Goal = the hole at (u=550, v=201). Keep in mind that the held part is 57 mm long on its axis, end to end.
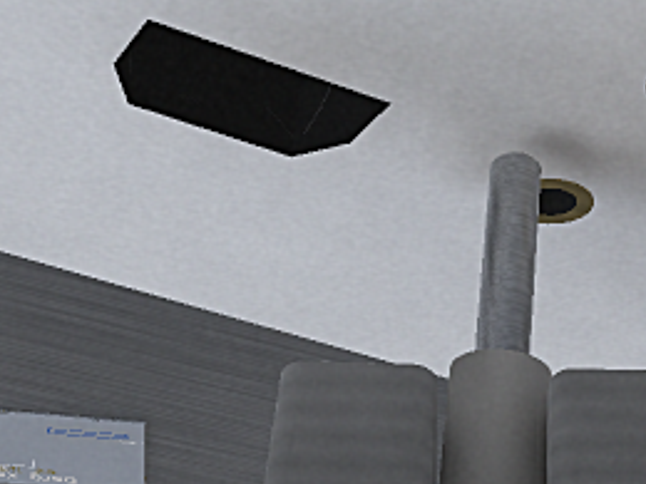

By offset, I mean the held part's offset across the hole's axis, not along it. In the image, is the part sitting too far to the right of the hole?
No
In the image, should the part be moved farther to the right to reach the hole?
Yes
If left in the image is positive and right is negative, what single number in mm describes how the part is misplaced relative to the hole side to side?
+2.8 mm
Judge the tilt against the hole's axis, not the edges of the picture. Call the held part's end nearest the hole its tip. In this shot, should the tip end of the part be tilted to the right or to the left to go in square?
It should be tilted to the left.
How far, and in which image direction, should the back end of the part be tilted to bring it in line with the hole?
2.7° to the right
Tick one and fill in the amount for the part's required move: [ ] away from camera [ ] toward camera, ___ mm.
Away from camera, 10.7 mm
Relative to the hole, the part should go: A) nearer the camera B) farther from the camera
B
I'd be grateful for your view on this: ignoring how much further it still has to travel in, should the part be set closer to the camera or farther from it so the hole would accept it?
farther
